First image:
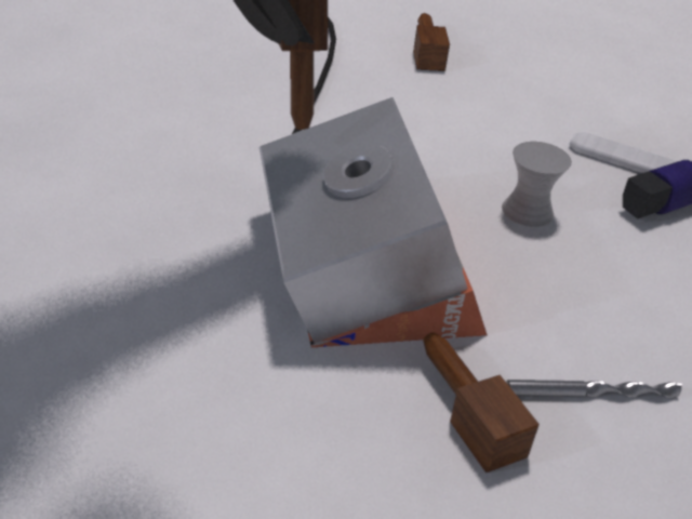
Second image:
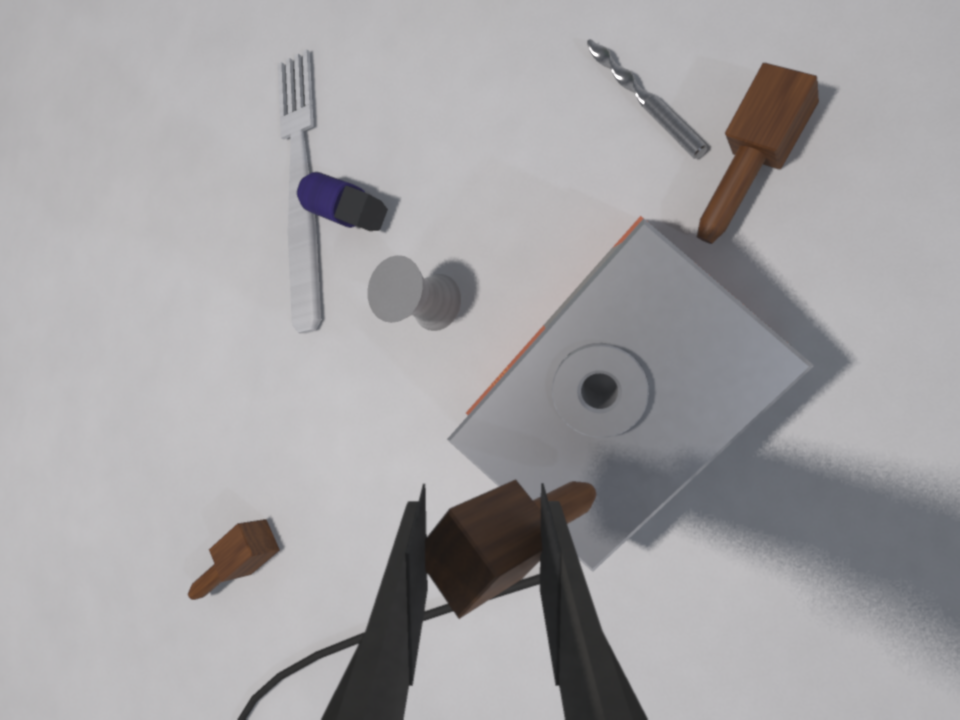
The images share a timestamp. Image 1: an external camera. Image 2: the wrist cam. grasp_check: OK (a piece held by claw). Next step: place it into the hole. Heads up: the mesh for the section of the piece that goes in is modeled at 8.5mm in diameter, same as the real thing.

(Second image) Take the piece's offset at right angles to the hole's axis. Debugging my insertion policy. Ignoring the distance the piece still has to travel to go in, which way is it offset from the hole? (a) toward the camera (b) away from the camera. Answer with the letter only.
b
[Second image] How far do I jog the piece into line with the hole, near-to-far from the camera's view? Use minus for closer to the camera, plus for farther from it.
-23.7 mm
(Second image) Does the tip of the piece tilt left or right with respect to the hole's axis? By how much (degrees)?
Right, 27°
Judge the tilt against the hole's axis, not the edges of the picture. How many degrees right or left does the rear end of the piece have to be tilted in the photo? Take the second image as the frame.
27° right.
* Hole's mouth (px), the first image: (356, 166)
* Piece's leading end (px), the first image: (302, 127)
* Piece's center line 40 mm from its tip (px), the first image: (301, 13)
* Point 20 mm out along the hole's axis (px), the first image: (339, 121)
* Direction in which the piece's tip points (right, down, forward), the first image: [-0.02, 0.92, 0.40]
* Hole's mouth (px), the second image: (599, 392)
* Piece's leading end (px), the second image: (587, 492)
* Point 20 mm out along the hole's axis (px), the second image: (595, 410)
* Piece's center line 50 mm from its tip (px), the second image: (455, 563)
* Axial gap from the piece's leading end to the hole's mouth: 10.7 mm
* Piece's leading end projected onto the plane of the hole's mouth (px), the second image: (589, 477)
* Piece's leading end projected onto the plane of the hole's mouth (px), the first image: (311, 150)
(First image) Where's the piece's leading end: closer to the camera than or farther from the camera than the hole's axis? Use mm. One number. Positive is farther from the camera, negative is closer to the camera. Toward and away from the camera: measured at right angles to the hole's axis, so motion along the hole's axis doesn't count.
19.9
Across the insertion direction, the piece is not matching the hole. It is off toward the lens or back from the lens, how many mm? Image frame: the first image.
Back from the lens, 19.9 mm.
